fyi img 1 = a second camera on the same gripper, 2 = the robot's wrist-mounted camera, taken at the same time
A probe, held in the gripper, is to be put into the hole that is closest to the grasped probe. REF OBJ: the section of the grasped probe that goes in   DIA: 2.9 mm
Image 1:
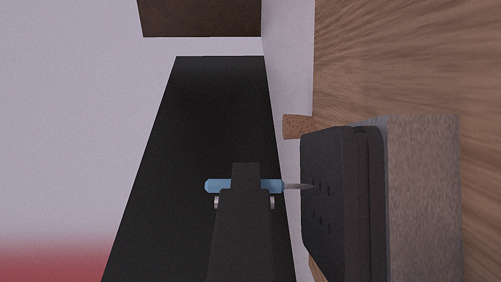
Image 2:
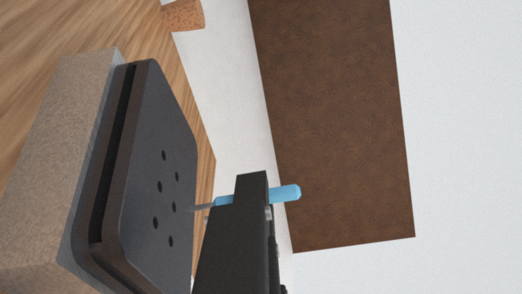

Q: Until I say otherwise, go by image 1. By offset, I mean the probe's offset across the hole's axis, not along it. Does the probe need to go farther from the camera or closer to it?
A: Farther from the camera, by 2.2 mm.
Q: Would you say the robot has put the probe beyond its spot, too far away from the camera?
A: No
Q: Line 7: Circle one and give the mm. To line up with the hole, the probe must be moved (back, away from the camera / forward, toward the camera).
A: Back, away from the camera, 2.2 mm
